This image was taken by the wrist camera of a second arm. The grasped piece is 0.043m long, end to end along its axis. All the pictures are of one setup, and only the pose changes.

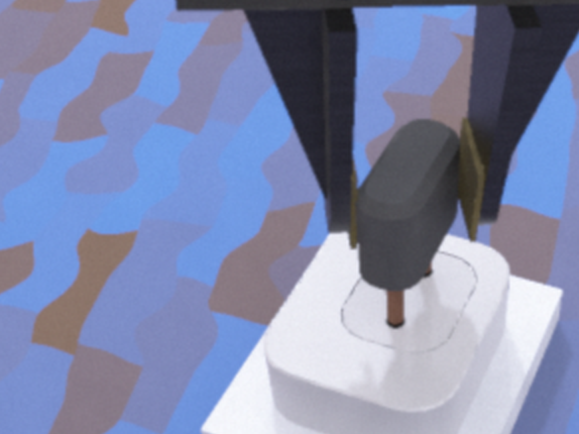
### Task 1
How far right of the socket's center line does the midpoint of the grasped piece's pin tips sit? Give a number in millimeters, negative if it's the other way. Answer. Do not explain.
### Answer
0.0
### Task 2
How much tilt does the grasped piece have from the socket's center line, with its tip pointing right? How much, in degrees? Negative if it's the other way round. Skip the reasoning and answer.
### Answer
-0.2
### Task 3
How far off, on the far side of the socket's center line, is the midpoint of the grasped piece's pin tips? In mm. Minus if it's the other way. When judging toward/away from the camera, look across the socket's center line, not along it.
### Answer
0.3
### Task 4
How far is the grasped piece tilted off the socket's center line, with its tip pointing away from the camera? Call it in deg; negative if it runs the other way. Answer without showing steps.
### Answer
-0.3
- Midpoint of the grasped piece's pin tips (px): (409, 293)

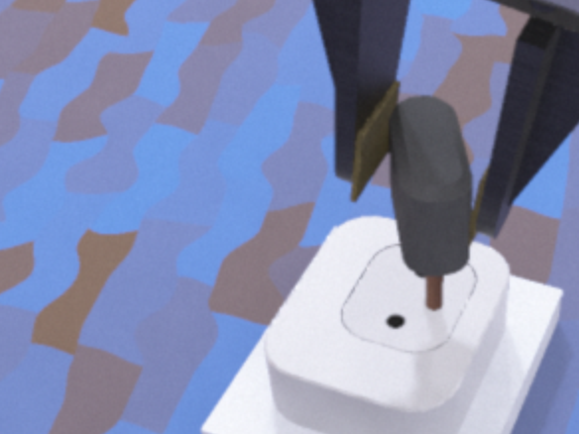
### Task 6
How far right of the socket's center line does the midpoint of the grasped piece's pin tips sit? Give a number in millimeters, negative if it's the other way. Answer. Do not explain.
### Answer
4.8
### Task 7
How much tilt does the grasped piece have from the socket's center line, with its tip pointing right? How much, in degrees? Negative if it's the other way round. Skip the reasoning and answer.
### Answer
0.0
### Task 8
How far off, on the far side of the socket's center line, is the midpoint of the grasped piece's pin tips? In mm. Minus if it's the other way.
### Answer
-2.0
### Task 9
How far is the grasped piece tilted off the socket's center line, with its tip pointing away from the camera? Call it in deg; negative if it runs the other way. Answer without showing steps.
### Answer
0.0
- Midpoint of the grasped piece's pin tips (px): (428, 278)

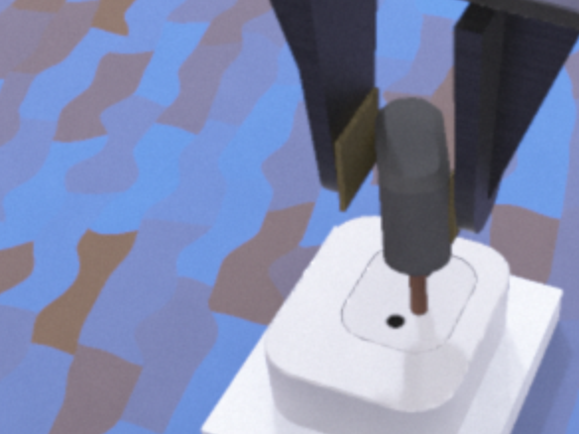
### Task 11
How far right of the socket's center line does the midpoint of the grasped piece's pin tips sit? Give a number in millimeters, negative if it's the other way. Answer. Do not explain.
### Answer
1.8
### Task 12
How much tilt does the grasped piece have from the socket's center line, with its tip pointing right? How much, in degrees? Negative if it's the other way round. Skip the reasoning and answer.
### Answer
1.3
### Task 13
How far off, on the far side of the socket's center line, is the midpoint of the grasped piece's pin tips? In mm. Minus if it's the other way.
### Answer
-4.9
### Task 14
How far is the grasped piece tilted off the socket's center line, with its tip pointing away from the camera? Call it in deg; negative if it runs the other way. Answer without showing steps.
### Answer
-5.0
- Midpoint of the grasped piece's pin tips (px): (416, 285)

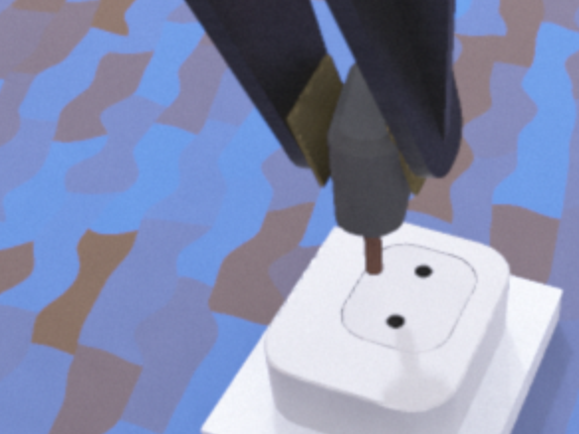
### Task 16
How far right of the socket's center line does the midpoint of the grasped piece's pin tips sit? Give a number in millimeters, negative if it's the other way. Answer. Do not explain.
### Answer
-6.9
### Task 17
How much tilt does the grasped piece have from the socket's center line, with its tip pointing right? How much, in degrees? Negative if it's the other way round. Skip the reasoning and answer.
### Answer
0.1
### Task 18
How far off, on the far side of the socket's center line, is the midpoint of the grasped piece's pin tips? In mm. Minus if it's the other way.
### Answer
-0.2
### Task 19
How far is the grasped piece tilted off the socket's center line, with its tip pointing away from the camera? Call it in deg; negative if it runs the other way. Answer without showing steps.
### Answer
-0.4
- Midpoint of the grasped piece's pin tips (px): (380, 243)

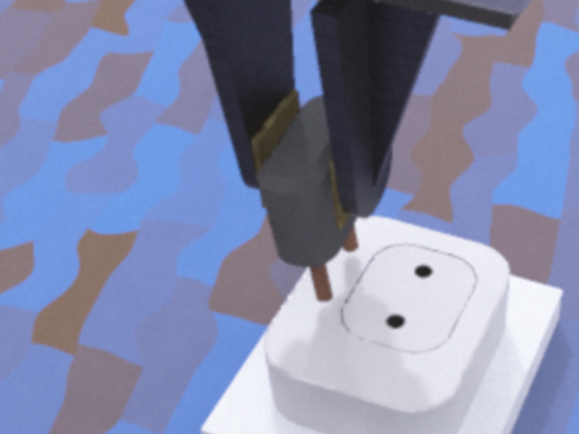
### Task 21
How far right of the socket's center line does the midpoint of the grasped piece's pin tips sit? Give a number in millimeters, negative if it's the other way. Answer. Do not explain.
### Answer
-18.1
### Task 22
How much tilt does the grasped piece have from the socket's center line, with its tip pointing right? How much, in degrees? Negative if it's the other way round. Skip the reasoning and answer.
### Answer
5.4
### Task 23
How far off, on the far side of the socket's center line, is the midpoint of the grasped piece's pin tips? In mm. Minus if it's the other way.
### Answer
7.2
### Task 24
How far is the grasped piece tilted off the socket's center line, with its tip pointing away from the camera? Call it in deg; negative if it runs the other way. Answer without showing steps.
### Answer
-2.2
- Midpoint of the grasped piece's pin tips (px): (338, 272)

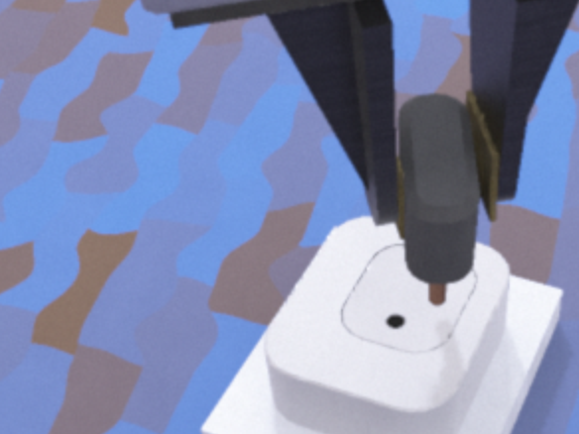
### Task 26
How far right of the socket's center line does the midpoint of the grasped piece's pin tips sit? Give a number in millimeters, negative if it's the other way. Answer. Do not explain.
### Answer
6.1
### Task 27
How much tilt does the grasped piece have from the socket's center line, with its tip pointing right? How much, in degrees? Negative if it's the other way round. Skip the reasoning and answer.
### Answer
-0.7
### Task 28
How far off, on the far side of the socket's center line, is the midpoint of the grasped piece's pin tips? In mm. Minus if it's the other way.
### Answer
-2.7
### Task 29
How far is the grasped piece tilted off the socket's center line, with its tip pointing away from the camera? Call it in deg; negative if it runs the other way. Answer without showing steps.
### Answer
9.5
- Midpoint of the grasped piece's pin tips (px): (434, 267)

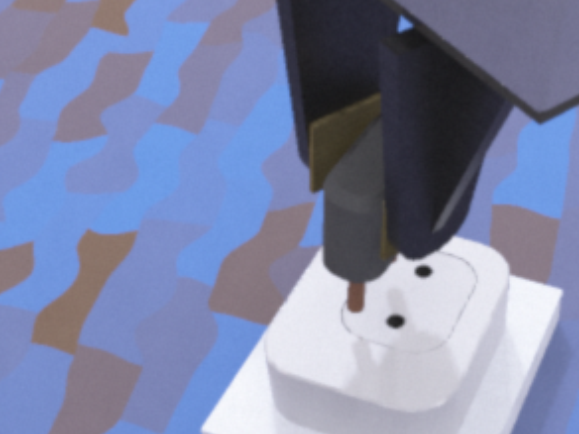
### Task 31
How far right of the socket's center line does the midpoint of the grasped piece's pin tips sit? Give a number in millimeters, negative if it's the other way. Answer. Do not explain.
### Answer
-9.4
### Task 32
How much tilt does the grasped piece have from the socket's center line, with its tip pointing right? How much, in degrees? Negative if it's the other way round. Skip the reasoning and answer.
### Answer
-5.0
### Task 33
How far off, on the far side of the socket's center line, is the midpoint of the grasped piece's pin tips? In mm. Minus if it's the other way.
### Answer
-0.6
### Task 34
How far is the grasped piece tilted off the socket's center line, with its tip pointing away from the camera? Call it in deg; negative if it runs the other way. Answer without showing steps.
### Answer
2.2
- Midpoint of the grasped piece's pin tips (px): (372, 283)

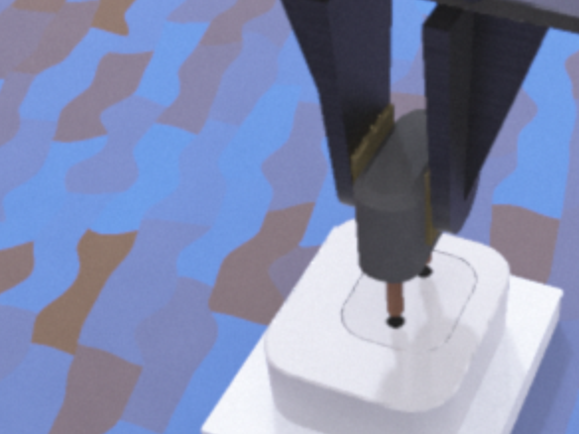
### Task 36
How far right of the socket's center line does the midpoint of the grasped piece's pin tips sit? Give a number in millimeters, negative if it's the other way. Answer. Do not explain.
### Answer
0.0
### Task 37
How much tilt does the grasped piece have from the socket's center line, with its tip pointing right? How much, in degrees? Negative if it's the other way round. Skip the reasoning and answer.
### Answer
0.0
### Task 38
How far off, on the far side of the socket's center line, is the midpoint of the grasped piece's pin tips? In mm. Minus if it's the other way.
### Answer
0.0
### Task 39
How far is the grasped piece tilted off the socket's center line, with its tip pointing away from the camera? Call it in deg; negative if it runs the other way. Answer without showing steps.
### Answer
0.0
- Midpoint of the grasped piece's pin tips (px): (409, 285)
